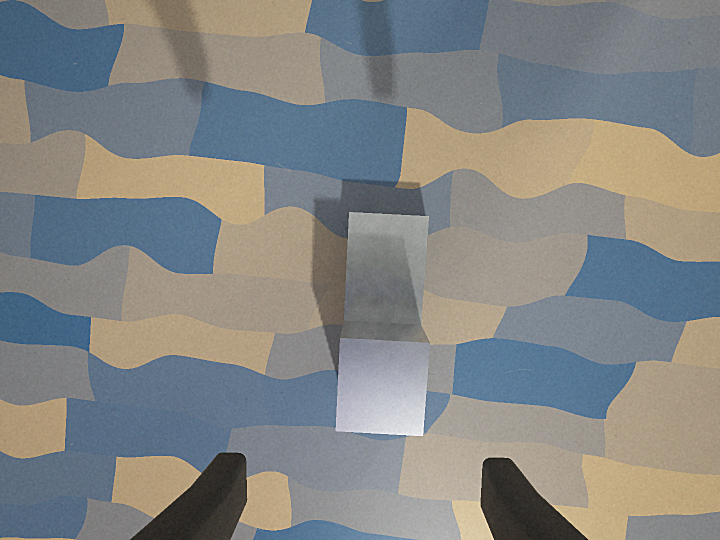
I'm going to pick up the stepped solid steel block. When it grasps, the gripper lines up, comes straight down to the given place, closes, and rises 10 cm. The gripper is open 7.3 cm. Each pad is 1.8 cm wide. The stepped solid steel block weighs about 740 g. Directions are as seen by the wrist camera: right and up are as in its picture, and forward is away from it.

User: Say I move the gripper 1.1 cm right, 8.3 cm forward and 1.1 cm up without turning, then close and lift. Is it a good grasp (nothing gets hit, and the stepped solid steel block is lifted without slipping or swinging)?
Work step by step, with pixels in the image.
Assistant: Open fingertips: (311, 377) and (455, 380)
Their height above the table: 1.4 cm
Way in: clear.
The fingers overlap it by 2.8 cm from their tips.
Width at the pads: 3.8 cm
Once gripped, the pads press on it head-on.
Weight: about 740 g
Center of mass: (381, 343), 2.0 cm horizontally from the middle of where it's gripped
The pads can hold that.
Answer: Yes

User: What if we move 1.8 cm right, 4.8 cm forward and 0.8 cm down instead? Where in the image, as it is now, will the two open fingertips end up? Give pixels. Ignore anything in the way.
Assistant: (318, 442) and (490, 446)

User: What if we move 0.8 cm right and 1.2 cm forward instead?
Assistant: (278, 463) and (494, 467)

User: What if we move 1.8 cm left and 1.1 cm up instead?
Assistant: (188, 444) and (422, 448)

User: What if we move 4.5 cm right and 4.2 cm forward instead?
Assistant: (383, 429) and (562, 432)

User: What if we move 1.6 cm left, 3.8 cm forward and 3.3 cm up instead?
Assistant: (233, 352) and (414, 354)

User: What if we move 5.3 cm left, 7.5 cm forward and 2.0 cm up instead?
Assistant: (180, 364) and (328, 366)

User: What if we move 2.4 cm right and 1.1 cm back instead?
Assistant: (319, 499) and (575, 504)
